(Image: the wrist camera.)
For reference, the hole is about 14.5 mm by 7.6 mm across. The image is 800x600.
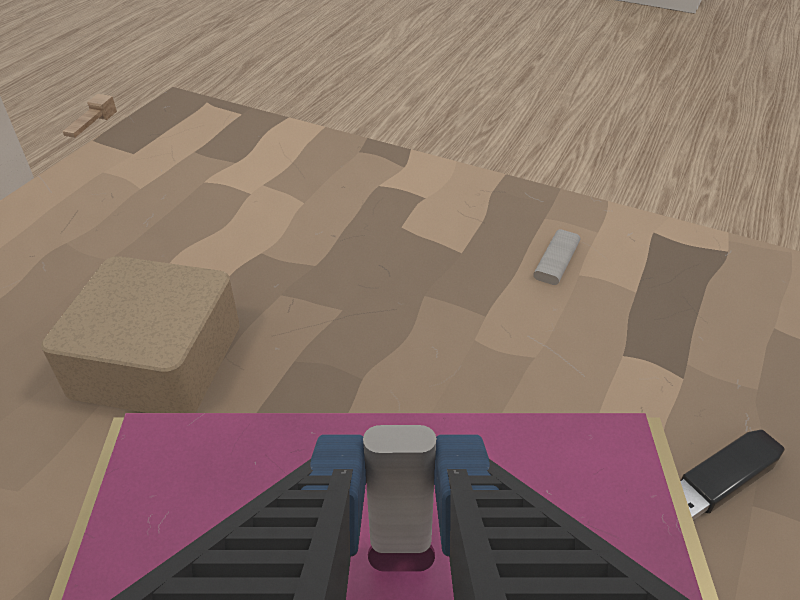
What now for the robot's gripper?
It's lined up and straight, so push it straight in.
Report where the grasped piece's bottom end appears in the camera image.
(400, 540)
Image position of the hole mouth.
(401, 554)
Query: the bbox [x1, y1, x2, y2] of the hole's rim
[368, 538, 434, 571]
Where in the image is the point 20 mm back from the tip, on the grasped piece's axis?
(400, 487)
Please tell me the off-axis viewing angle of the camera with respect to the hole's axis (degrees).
27.1
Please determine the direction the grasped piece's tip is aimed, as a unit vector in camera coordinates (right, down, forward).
[0.01, 0.73, 0.69]
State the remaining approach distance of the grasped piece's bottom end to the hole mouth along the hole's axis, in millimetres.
7.0 mm
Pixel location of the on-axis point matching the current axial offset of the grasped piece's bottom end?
(401, 538)
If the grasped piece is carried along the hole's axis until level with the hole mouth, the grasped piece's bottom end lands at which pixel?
(400, 556)
